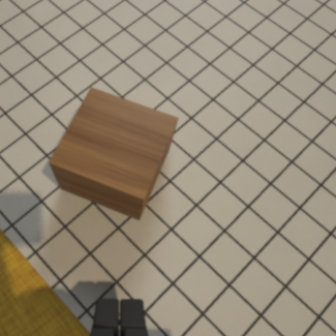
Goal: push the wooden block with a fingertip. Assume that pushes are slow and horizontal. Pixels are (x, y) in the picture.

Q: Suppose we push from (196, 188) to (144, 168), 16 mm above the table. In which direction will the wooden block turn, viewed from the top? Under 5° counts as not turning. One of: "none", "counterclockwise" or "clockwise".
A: none
